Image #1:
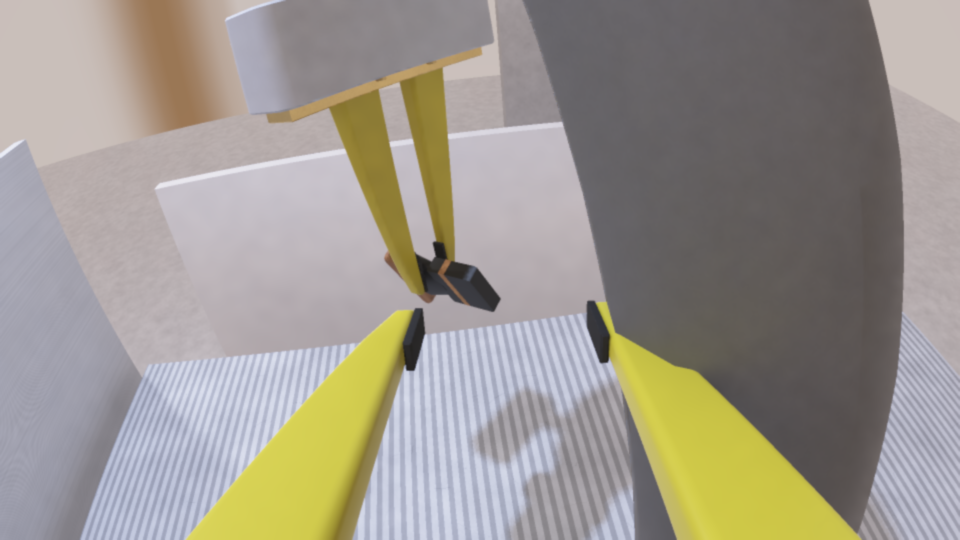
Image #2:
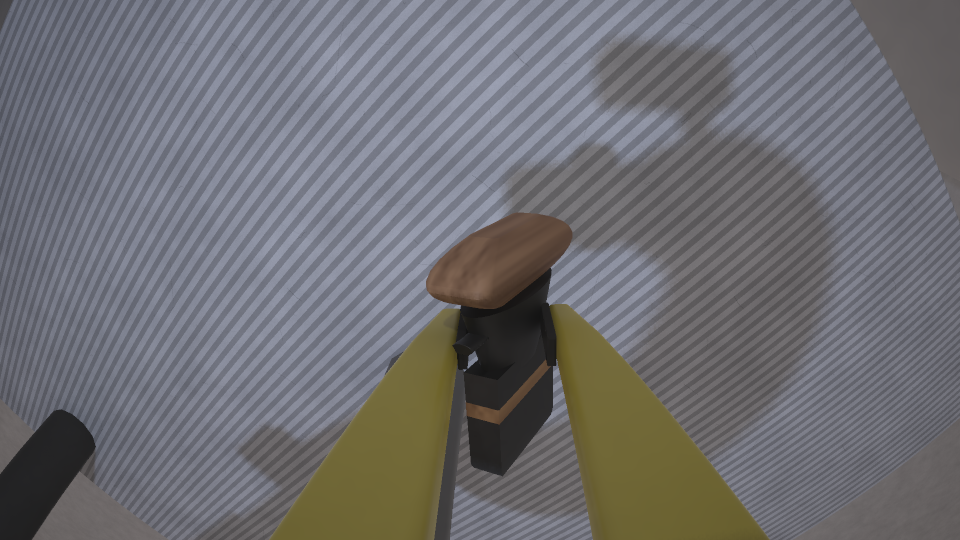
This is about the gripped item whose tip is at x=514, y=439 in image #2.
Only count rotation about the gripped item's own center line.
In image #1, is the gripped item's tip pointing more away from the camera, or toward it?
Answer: toward
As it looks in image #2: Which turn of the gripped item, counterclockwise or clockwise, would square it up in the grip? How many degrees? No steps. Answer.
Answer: counterclockwise, 28°
